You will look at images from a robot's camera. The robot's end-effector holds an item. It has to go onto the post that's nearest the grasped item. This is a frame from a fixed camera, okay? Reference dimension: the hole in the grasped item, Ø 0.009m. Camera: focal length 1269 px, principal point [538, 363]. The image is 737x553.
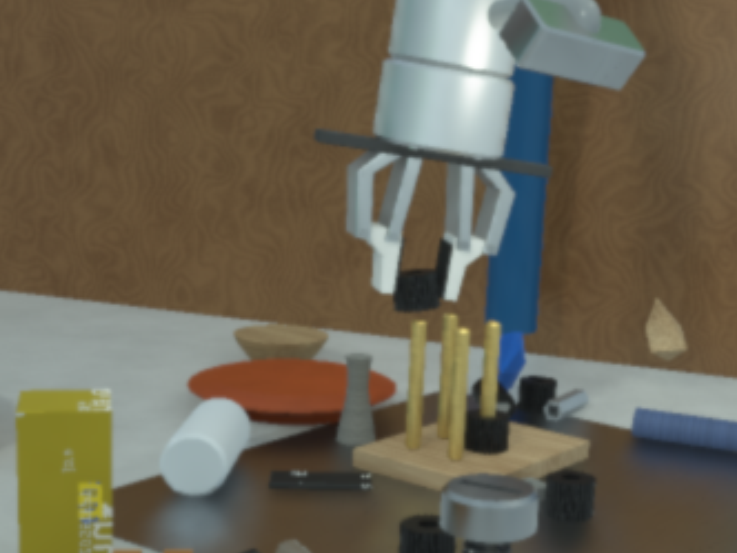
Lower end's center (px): [417, 308]
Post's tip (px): [419, 320]
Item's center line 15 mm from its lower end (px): [414, 279]
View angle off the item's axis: 80 degrees
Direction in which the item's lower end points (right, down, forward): [0.08, 0.97, 0.23]
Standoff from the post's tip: 5 mm
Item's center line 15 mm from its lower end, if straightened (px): [418, 279]
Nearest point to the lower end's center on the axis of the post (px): [419, 310]
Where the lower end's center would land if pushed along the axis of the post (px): [416, 317]
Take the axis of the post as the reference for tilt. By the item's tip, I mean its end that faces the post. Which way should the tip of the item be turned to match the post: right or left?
Left
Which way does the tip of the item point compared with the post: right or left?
Right
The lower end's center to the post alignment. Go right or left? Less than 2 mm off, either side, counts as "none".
none
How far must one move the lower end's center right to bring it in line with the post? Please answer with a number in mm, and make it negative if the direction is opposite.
+1
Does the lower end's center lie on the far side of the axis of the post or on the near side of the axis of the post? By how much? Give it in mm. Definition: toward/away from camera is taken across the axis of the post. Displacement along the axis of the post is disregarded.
Can't tell exactly from this view: probably between 8 mm to the near side and 17 mm to the far side. I'd look again from closer, or from another side.
